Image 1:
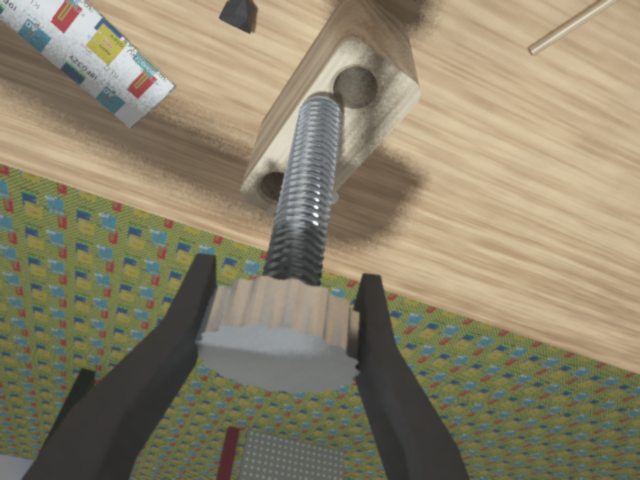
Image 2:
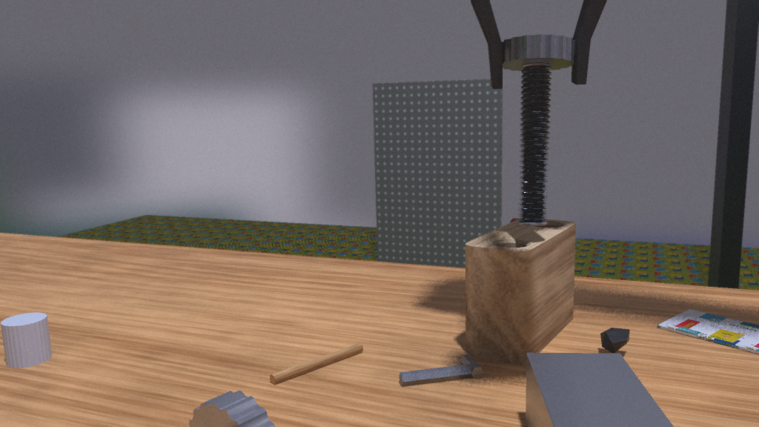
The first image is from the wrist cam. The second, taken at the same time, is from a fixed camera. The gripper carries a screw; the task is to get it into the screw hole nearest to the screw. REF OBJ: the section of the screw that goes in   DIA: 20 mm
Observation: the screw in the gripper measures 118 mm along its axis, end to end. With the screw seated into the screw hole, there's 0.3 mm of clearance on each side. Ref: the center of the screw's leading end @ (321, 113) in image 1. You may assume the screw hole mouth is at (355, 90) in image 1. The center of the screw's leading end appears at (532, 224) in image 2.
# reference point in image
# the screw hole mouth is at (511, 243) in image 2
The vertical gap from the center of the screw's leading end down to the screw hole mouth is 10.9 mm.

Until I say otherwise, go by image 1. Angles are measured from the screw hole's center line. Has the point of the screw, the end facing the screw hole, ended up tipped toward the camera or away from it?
Toward the camera

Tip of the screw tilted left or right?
Right

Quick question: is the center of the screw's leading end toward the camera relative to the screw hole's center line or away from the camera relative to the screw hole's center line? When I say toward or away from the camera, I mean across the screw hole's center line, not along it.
away

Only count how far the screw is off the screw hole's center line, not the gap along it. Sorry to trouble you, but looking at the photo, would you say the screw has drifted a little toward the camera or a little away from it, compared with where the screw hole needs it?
away

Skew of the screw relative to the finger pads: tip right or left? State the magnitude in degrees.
right, 3°
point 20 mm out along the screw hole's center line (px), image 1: (354, 112)
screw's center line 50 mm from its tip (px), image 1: (306, 193)
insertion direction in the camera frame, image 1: [0.07, -0.70, 0.71]
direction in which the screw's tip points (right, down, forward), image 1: [0.11, -0.78, 0.61]
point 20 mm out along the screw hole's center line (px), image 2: (511, 213)
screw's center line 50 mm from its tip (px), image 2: (534, 148)
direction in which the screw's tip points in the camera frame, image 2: [-0.02, 1.00, 0.05]
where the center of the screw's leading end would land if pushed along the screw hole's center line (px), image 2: (532, 240)
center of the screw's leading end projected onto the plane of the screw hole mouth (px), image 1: (322, 102)

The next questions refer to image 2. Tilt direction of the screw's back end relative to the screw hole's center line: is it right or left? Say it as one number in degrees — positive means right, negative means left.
1

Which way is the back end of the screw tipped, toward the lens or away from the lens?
Away from the lens

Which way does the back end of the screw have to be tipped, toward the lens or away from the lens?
Toward the lens
